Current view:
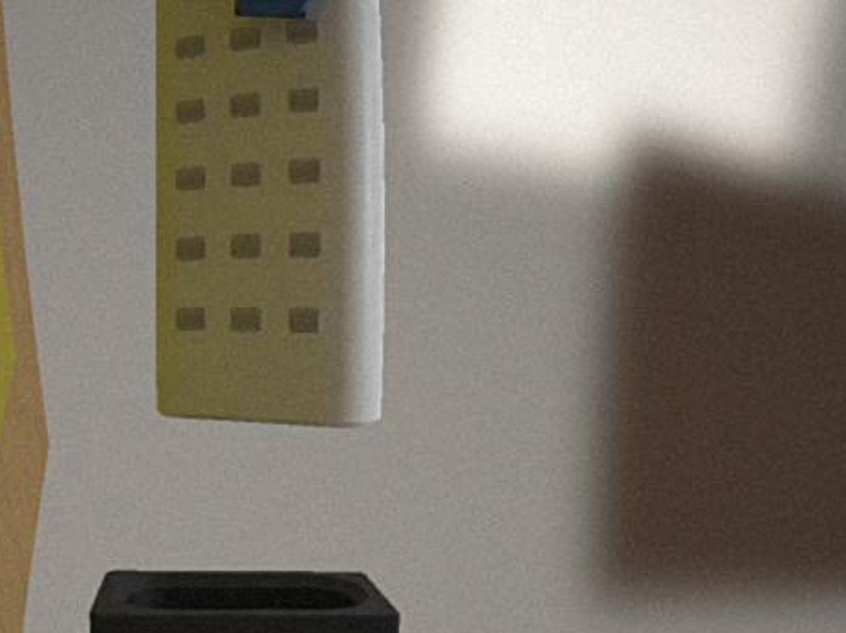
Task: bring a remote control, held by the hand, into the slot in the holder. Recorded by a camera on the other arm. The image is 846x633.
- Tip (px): [266, 417]
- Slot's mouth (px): [241, 590]
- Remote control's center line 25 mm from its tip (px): [267, 274]
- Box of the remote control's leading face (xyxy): [162, 409, 374, 427]
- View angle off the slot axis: 74.9°
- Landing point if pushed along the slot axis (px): [262, 582]

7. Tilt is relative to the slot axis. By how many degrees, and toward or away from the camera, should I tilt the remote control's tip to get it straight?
3.7 degrees, toward the camera.

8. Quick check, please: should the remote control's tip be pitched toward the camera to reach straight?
Yes

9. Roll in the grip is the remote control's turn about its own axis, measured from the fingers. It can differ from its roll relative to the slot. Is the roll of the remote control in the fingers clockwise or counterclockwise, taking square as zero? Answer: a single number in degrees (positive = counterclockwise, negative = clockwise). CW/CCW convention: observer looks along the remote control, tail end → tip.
-26.2

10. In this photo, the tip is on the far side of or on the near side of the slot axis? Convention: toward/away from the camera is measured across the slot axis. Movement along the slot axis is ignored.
Far side

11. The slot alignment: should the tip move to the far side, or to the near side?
Near side

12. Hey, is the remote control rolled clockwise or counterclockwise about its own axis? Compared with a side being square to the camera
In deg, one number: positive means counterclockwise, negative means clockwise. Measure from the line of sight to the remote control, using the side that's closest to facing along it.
-20.5

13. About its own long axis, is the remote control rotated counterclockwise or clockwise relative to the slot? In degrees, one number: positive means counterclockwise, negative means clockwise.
-26.2
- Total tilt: 3.7°
